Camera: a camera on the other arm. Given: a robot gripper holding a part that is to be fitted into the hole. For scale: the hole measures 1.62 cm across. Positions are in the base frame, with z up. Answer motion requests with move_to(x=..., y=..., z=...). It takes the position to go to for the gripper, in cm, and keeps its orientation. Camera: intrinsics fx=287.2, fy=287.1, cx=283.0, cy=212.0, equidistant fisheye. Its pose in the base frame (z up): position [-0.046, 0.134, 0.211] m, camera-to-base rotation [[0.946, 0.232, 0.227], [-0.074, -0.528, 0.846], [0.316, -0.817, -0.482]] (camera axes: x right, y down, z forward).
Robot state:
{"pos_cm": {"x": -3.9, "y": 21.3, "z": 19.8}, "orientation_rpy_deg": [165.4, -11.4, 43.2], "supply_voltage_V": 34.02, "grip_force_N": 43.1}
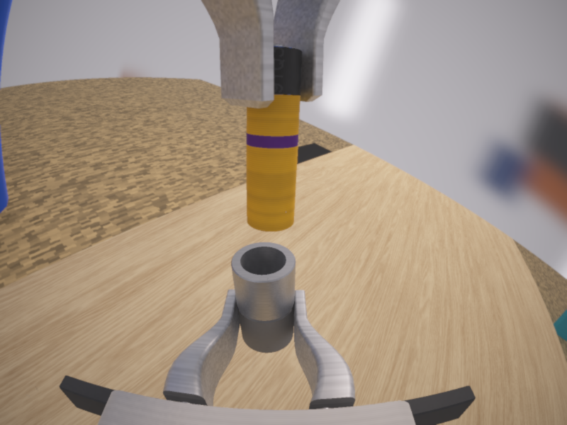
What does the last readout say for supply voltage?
34.02 V
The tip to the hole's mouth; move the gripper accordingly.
move_to(x=-3.6, y=21.6, z=18.0)
